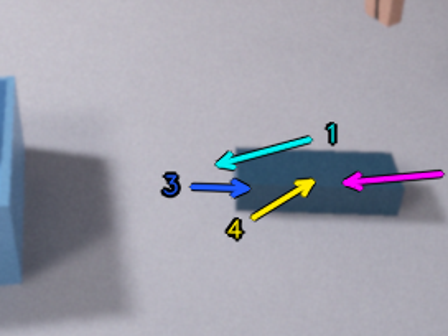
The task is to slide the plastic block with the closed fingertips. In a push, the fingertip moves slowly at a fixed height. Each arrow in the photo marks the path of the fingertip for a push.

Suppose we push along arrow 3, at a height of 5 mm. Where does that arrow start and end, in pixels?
From (192, 186) to (246, 188)

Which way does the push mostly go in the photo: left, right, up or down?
right

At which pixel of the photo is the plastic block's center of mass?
(315, 181)

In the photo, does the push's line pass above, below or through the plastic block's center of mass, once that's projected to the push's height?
Through it

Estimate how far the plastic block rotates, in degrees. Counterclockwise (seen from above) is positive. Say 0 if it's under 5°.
0
